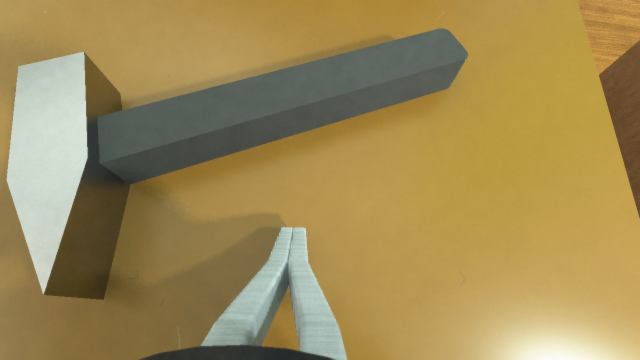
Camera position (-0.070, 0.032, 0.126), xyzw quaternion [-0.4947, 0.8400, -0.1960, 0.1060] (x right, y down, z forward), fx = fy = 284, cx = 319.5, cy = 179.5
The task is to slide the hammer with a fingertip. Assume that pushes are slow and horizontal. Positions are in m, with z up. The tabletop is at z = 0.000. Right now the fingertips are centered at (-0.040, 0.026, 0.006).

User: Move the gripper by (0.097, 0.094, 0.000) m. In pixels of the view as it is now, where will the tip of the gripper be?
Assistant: (25, 159)

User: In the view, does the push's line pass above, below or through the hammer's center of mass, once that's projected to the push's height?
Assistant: Below it

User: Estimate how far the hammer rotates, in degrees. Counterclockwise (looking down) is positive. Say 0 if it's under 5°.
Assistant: -51

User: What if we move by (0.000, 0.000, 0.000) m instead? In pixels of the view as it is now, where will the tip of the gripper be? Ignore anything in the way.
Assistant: (292, 241)

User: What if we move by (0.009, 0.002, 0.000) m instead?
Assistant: (280, 224)
